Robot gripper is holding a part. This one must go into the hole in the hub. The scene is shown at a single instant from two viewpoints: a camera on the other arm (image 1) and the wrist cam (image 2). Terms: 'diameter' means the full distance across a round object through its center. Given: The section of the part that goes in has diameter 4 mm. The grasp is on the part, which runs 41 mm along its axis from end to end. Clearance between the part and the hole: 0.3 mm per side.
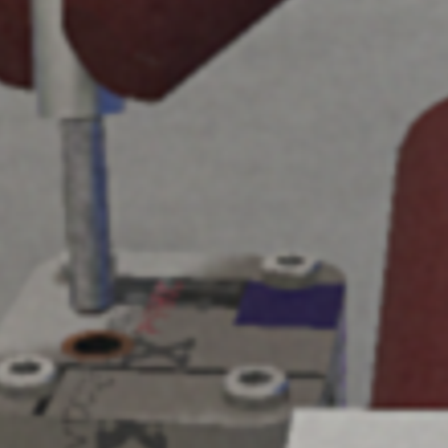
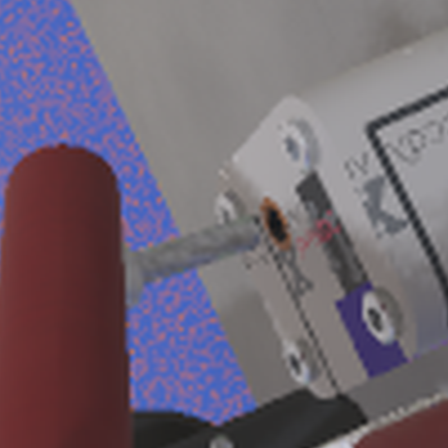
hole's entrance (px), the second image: (276,224)
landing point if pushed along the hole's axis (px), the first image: (94,343)
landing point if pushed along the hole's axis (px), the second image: (275,220)
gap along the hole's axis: 3.0 mm
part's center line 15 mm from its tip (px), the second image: (146,266)
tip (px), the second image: (253,230)

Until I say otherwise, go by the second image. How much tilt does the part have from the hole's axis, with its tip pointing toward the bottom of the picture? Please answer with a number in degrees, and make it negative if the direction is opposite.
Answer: 4
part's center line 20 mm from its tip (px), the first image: (80,90)
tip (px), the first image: (92,312)

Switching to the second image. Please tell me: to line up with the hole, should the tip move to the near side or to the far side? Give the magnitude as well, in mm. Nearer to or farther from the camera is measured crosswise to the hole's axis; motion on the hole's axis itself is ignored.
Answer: far side, 0.3 mm
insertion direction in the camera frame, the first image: [0.04, 0.92, 0.38]
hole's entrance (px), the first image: (97,345)

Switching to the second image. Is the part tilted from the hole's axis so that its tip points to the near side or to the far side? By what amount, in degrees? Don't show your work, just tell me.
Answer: far side, 11°

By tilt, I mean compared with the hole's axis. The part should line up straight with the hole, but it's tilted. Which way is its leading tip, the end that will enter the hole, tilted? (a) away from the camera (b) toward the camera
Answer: a
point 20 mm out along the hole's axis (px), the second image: (125,290)
